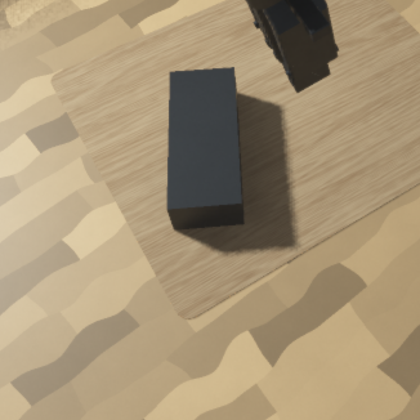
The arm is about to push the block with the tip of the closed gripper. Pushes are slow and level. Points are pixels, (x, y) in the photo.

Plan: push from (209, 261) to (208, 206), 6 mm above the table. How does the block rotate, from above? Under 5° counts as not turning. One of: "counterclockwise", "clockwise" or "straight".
straight
